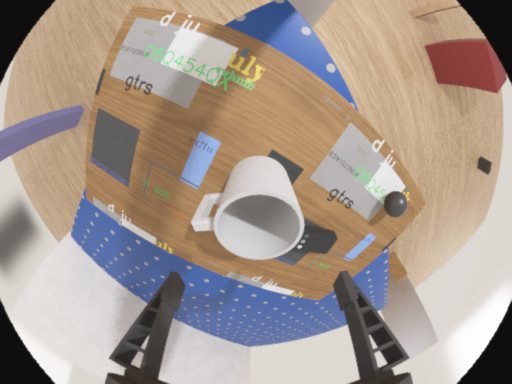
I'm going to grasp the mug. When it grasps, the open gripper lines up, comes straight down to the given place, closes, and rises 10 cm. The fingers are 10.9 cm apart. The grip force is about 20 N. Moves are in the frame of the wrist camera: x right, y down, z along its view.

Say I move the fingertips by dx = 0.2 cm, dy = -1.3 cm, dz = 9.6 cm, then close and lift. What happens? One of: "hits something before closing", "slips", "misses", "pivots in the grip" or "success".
slips

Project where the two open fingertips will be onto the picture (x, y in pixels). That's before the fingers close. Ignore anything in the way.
(214, 232) and (304, 232)

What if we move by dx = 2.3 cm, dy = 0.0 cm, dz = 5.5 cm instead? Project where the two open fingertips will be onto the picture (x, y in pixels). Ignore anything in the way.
(226, 255) and (333, 251)

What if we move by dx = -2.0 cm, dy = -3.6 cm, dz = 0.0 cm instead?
(152, 229) and (314, 231)

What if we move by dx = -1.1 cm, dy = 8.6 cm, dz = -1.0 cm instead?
(185, 357) and (309, 361)

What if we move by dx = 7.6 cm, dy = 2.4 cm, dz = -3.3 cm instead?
(297, 341) and (423, 299)
